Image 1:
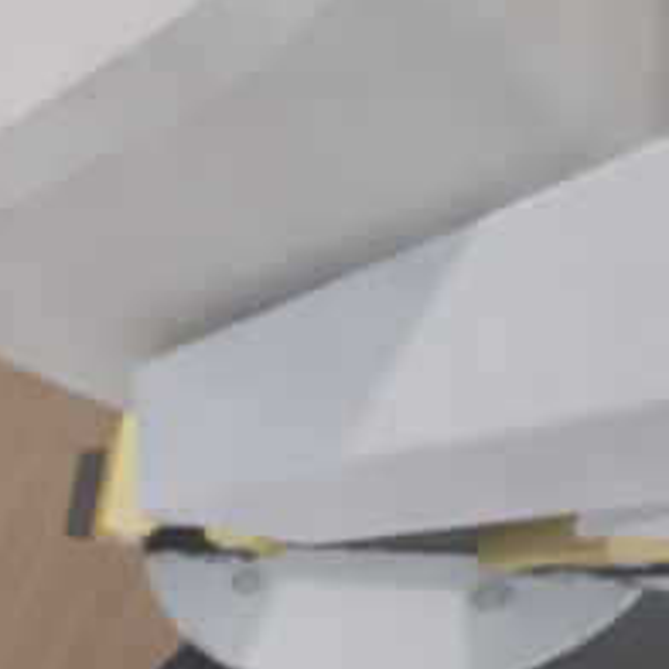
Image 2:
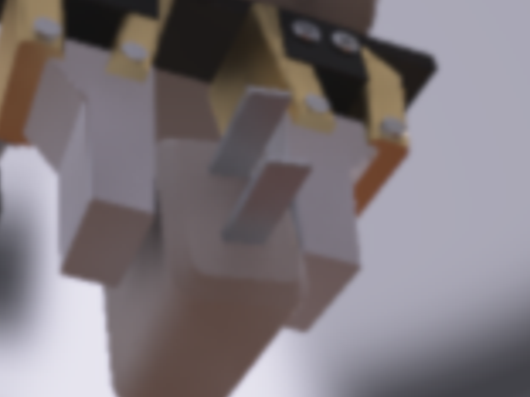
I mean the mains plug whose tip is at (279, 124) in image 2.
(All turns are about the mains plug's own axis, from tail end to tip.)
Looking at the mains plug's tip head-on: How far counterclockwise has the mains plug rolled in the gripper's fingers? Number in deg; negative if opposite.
8
